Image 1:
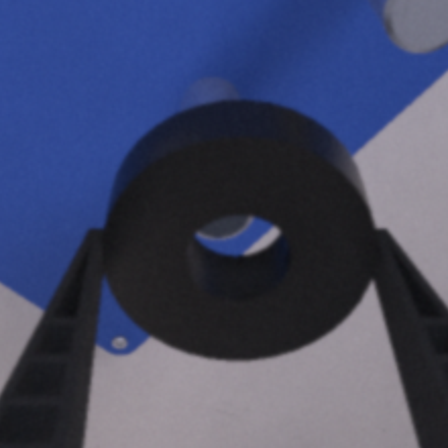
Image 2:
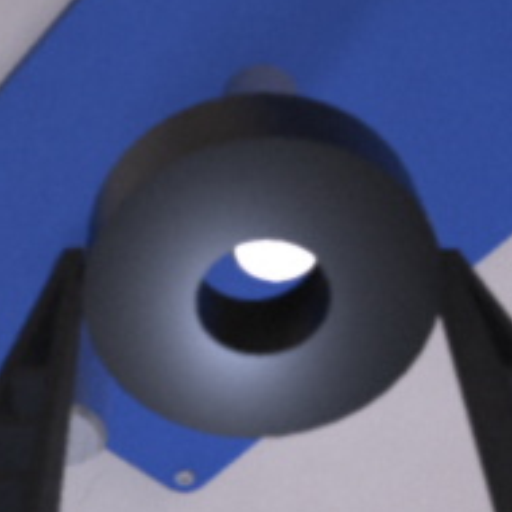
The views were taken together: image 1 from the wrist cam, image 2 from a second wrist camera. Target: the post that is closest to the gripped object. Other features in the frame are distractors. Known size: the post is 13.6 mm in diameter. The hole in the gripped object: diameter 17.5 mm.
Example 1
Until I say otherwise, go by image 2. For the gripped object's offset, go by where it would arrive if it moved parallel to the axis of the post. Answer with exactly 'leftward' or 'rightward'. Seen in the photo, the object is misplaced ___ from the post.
leftward
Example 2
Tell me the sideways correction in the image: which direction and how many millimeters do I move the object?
Right, 3.2 mm
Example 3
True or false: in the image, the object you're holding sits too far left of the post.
True
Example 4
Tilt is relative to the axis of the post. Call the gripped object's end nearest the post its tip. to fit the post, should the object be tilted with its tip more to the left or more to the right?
right
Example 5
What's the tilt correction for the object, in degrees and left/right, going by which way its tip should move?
2° right
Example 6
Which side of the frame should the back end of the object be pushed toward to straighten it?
Left
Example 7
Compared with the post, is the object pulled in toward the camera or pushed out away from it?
Pulled in
